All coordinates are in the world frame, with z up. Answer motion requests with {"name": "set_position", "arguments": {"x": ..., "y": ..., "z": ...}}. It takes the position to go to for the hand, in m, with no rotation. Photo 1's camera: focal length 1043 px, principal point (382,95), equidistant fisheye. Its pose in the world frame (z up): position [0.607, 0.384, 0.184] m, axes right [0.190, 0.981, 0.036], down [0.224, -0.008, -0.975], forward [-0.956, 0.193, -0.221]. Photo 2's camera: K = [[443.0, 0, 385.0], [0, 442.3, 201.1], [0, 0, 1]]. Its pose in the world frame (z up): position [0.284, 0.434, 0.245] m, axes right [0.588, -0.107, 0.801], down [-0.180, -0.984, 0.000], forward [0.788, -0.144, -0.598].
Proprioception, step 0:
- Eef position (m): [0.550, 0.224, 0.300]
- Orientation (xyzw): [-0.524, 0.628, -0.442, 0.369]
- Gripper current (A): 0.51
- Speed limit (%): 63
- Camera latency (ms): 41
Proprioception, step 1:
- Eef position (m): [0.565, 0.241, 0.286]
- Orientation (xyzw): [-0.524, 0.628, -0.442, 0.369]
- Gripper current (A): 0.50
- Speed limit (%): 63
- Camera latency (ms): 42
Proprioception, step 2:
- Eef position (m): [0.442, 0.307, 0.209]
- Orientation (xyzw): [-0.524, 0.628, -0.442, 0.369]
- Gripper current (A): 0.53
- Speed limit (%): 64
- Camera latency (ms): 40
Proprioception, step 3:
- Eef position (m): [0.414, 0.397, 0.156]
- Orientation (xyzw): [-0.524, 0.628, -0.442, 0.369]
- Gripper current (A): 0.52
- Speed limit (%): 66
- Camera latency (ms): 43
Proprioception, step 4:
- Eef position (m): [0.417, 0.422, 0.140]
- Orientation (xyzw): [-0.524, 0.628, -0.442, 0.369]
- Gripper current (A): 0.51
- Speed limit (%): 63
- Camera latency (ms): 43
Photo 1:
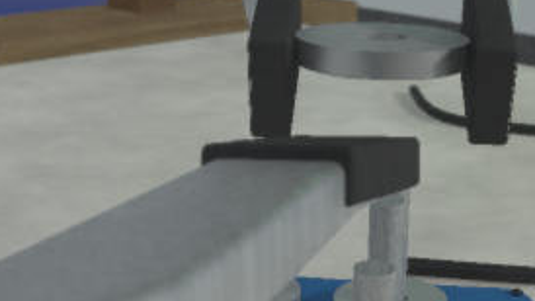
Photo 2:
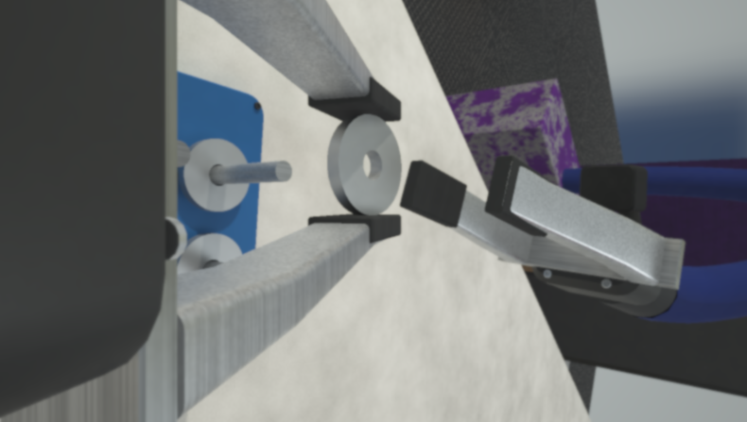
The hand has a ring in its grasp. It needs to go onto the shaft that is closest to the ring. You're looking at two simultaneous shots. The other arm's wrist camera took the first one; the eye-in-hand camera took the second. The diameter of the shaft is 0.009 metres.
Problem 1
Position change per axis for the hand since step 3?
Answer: [0.003, 0.025, -0.016]
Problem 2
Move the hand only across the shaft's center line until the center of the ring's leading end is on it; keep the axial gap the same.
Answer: {"name": "set_position", "arguments": {"x": 0.419, "y": 0.422, "z": 0.140}}
